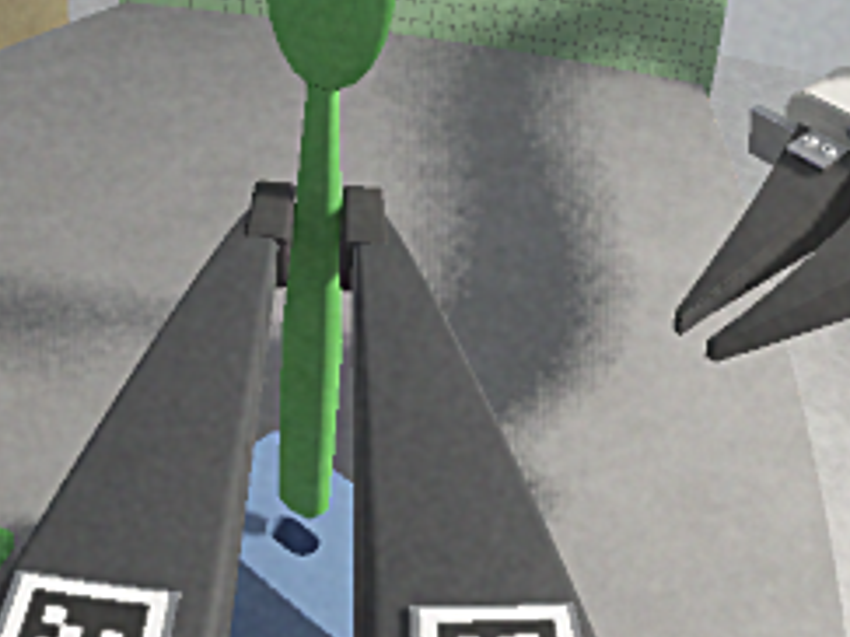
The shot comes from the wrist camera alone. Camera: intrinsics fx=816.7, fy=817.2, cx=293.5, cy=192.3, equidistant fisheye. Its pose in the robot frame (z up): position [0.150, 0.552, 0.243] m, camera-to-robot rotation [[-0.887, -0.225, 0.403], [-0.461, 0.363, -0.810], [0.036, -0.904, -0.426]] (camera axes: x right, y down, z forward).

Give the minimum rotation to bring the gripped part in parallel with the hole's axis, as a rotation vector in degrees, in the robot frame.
[1, 0, 0]
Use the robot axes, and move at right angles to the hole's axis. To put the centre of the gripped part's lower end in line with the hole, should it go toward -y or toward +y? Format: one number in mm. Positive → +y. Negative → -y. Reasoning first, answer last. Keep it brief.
Move to the right ≈ -2.2 mm, along [-0.91, -0.42, 0.00]
Move away from the viewer ≈ -2.1 mm, along [0.42, -0.91, 0.00]
y: -2.2 × -0.42 + -2.1 × -0.91 = 2.8 mm
So: 2.8
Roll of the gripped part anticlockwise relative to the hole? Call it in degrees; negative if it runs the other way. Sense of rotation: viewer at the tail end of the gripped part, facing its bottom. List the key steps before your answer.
Across its bottom, its midline runs from (289, 503) to (316, 516)
Matched to the hole, that would run from (291, 501) to (314, 518)
So it's rolled about 13° anticlockwise
So: 13
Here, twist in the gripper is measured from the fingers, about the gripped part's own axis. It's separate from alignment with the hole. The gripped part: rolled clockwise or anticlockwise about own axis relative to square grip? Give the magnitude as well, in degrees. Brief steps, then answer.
Across its bottom, its midline runs from (289, 503) to (316, 516)
Square in the fingers, that would run from (286, 509) to (319, 510)
So it's rolled about 31° clockwise
So: 31° clockwise
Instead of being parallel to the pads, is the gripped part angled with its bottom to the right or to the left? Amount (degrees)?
0°
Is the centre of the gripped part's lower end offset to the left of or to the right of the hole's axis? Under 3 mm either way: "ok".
ok
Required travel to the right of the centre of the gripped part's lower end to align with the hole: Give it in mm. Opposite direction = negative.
-2.2
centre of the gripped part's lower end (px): (302, 509)
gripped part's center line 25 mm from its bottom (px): (306, 441)
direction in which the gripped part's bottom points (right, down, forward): [-0.03, 0.90, 0.43]
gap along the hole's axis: 8.1 mm
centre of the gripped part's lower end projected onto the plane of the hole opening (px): (301, 529)
